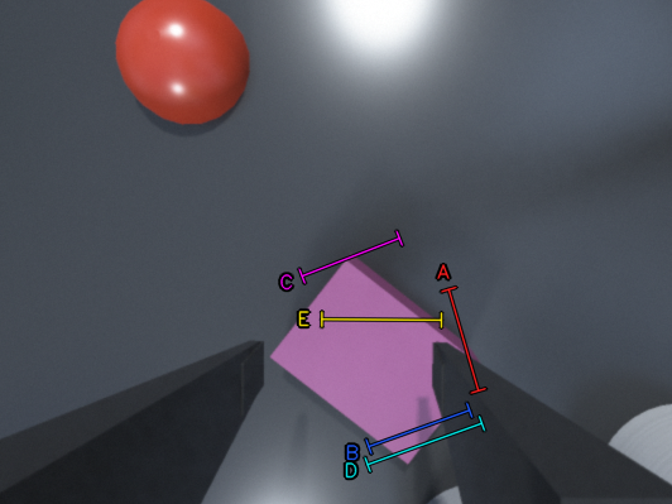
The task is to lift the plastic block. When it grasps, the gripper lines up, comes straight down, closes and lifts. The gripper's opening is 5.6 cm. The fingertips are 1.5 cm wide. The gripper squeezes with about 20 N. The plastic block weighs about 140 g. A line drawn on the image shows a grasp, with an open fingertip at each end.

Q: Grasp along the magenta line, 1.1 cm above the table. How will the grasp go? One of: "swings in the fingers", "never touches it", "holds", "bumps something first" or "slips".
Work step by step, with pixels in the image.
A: Open fingertips: (302, 276) and (399, 238)
Way in: clear.
The fingers overlap it by 2.0 cm from their tips.
They meet a corner or a slope.
That's too steep for friction to hold.
Answer: slips
